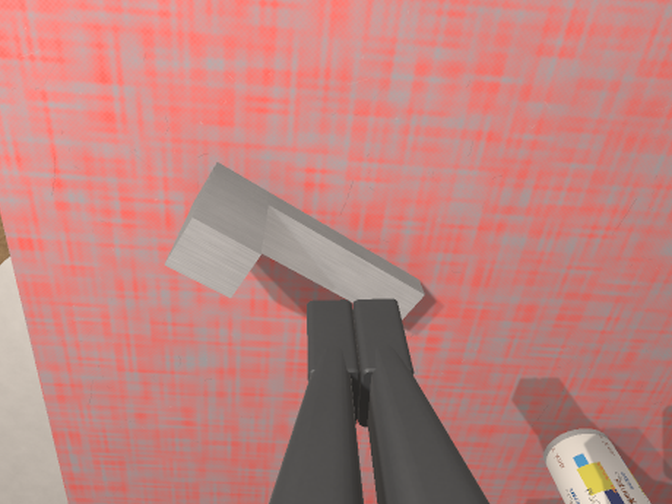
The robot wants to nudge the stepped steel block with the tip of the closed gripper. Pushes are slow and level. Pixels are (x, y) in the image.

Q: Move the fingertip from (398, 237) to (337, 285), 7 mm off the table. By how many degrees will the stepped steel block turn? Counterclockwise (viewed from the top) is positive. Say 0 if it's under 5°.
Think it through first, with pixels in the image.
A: In the image, it goes mostly left.
The center of mass is at (276, 242). Projected to the push's height, it's at (277, 228).
The push's line passes below the center of mass.
Pushing left, below the center of mass, turns it clockwise.
Answer: -28
